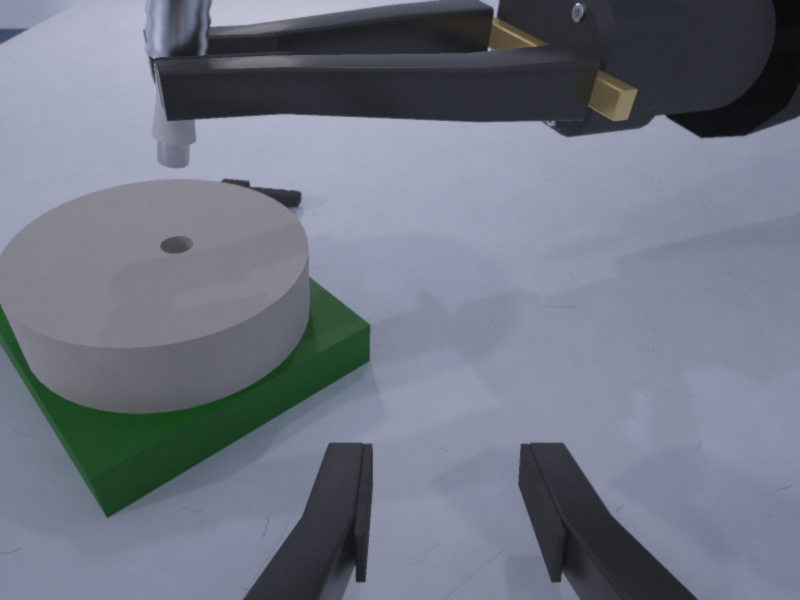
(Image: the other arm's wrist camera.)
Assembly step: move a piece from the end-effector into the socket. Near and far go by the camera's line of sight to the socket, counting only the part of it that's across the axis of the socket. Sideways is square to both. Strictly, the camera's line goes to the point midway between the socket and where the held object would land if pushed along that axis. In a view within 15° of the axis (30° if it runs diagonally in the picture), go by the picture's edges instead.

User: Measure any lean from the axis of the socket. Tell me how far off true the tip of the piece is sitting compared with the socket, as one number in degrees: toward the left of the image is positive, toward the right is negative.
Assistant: 11°

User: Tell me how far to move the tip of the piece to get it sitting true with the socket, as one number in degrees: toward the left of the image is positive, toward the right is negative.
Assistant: -11°

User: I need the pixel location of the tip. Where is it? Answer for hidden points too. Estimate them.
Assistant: (173, 161)

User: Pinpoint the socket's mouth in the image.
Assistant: (176, 244)

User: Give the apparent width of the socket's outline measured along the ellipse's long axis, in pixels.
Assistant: 33 px

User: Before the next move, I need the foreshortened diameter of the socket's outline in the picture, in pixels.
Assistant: 17 px

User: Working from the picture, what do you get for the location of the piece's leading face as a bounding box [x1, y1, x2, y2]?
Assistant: [157, 155, 188, 168]

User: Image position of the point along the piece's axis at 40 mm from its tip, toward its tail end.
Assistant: (178, 13)

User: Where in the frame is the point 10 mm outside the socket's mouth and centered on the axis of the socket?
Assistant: (171, 217)

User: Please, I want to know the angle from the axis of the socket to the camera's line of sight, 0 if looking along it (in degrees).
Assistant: 57°

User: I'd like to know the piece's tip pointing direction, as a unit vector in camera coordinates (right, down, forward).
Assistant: [-0.26, 0.79, 0.56]

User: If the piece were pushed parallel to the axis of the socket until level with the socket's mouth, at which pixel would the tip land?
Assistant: (187, 242)

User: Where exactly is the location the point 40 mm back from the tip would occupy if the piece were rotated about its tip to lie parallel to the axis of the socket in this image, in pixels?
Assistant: (146, 10)

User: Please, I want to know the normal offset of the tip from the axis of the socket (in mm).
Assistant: 3 mm
